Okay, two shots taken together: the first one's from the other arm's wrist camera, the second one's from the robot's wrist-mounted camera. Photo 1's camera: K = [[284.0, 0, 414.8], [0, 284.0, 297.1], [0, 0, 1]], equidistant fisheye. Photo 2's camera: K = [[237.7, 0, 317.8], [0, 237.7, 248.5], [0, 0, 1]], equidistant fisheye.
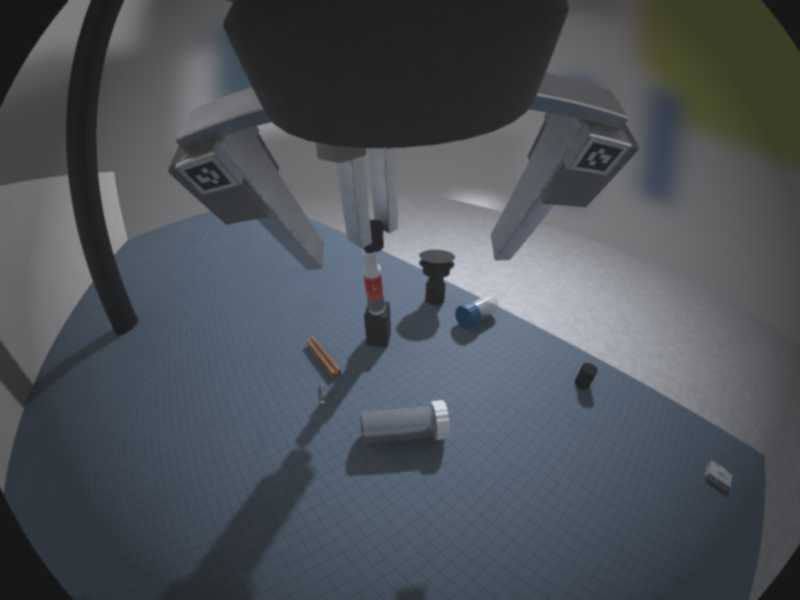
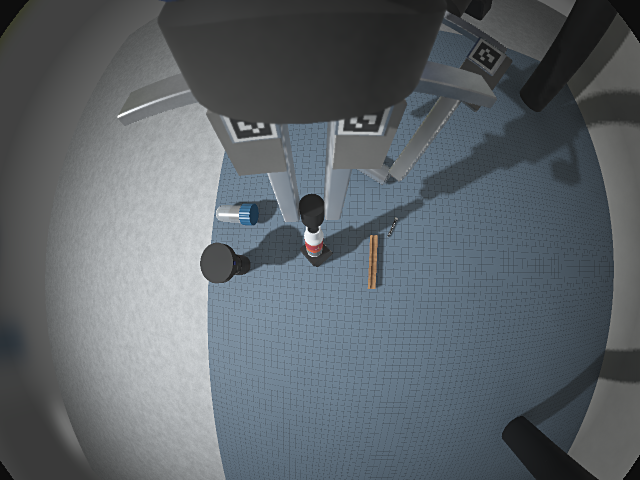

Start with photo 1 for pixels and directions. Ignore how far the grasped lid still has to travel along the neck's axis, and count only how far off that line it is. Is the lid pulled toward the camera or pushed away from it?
pulled

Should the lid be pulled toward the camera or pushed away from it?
pushed

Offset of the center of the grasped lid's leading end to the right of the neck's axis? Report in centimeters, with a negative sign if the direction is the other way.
0.36

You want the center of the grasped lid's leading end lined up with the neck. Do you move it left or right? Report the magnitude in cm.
left, 0.36 cm
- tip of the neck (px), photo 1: [369, 251]
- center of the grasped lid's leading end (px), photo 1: [373, 246]
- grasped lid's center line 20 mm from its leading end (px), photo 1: [371, 225]
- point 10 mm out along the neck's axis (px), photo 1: [368, 241]
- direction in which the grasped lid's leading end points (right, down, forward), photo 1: [-0.03, 0.72, 0.69]
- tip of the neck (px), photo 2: [313, 227]
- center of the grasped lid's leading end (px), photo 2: [312, 217]
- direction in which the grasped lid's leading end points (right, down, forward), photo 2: [0.01, 0.28, 0.96]
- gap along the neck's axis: 0.66 cm
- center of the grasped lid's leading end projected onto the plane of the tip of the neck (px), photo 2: [312, 220]
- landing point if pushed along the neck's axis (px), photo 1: [374, 253]
